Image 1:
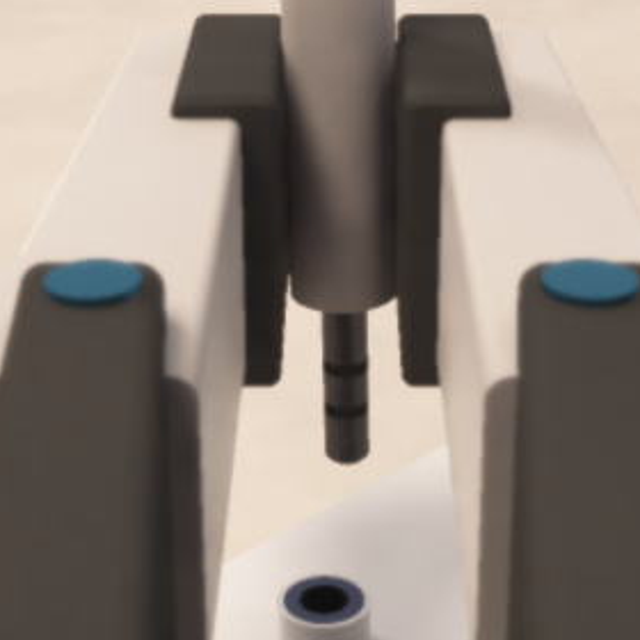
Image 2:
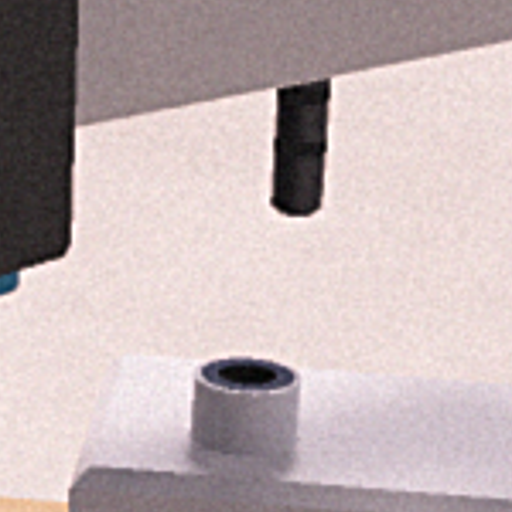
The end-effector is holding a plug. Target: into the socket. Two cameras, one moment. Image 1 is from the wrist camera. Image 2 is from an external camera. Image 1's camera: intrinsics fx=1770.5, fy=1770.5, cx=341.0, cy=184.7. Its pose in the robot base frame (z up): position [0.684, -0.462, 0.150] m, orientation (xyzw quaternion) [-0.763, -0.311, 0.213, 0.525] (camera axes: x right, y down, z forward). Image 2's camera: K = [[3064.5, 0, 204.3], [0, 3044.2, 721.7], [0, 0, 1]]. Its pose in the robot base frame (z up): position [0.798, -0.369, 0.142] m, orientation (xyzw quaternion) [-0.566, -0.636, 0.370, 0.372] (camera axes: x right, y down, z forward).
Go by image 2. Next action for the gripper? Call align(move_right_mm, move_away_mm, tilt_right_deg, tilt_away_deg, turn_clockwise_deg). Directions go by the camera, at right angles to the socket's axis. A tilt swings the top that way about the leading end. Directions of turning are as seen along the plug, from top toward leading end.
align(-2.5, 0.2, 0, -1, 0)
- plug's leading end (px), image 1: [347, 457]
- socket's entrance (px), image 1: [324, 599]
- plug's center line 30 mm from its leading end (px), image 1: [339, 85]
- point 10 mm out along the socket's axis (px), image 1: [323, 489]
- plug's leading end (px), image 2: [295, 212]
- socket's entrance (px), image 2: [247, 374]
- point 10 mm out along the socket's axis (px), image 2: [256, 234]
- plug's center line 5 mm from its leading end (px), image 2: [300, 138]
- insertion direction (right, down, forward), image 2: [-0.05, 0.89, 0.45]
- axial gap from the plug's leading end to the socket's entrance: 11.8 mm
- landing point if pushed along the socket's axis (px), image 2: [284, 378]
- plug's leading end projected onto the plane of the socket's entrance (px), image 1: [347, 587]
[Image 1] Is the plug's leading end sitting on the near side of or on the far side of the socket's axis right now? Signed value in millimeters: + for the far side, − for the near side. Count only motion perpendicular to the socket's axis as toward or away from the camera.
1.7
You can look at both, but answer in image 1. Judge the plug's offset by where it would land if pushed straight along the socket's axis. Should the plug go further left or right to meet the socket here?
left
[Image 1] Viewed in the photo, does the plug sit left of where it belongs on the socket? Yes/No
No
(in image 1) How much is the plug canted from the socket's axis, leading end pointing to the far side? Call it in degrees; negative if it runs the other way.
-1
